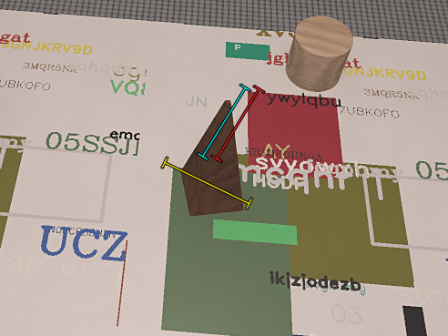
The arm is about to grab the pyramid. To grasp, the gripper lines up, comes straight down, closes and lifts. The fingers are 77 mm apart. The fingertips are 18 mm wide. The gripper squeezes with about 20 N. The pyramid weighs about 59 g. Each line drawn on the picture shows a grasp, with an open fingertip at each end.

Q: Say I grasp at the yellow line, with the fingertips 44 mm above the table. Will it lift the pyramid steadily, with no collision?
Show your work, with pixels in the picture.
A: Open fingertips: (164, 162) and (249, 203)
Way in: clear.
The fingers overlap it by 30 mm from their tips.
They meet a corner or a slope.
That's too steep for friction to hold.
Answer: No
